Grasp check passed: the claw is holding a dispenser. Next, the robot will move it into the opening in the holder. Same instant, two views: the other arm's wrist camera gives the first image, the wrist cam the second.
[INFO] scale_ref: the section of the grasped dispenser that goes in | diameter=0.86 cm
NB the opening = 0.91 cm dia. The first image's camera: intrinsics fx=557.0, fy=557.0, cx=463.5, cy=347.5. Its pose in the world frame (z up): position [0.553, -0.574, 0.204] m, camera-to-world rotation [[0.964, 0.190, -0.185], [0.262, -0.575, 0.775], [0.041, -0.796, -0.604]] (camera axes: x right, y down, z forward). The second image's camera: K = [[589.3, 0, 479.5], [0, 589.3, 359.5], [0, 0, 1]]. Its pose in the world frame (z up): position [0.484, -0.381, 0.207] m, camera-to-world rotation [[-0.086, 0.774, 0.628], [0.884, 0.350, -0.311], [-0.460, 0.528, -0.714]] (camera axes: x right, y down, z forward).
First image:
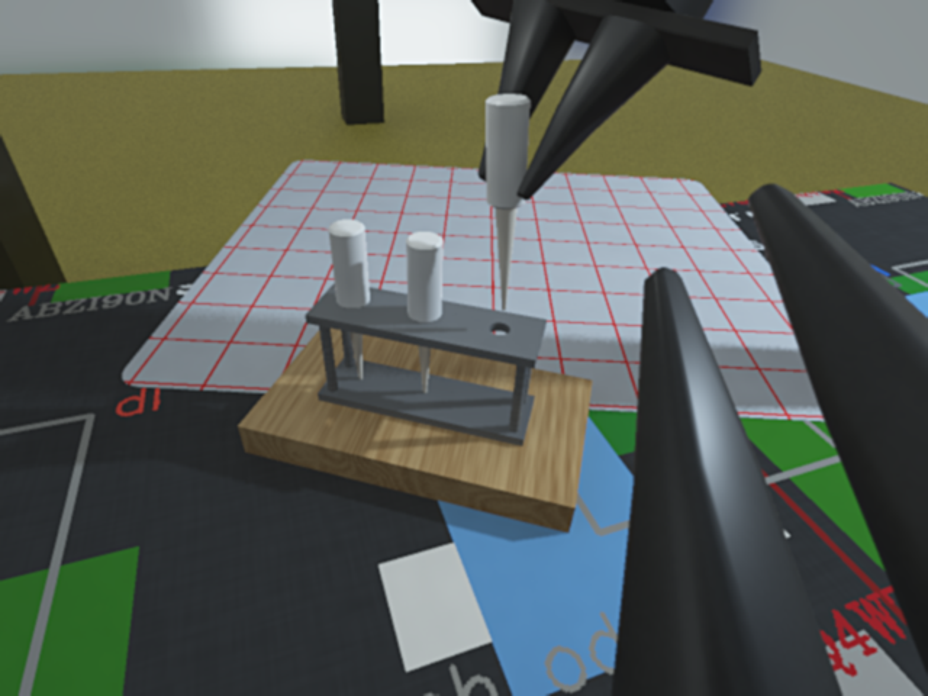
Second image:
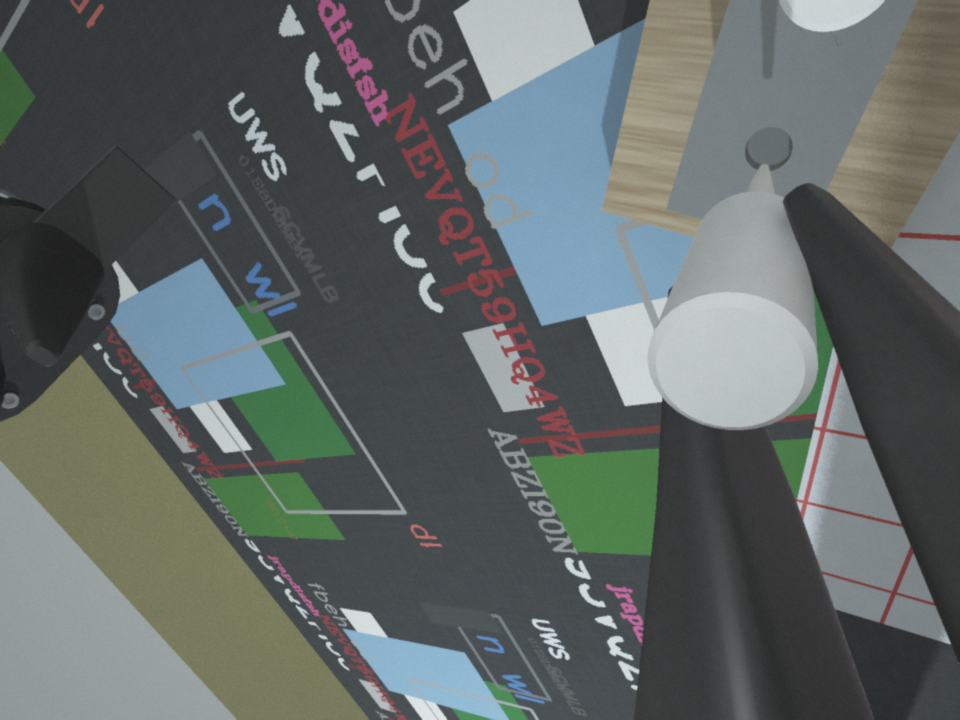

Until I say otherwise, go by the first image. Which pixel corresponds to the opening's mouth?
(499, 328)
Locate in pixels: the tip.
(504, 309)
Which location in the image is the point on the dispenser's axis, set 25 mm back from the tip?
(505, 254)
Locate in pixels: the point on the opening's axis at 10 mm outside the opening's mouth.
(501, 309)
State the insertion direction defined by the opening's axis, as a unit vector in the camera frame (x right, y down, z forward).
[-0.04, 0.80, 0.60]
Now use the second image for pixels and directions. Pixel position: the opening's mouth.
(768, 149)
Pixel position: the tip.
(764, 168)
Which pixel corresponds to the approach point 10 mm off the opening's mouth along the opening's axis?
(762, 163)
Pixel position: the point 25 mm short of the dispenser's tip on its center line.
(757, 202)
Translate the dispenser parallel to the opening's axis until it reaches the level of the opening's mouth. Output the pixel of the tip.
(769, 154)
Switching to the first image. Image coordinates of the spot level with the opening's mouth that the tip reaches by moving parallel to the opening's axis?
(502, 328)
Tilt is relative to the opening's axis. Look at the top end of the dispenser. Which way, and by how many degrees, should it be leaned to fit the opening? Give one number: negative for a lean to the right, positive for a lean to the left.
-4°
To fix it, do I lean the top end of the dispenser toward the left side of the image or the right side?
Right side
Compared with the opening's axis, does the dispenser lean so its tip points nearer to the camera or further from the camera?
nearer
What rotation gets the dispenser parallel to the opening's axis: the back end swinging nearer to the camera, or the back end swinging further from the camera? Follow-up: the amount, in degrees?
3 degrees nearer
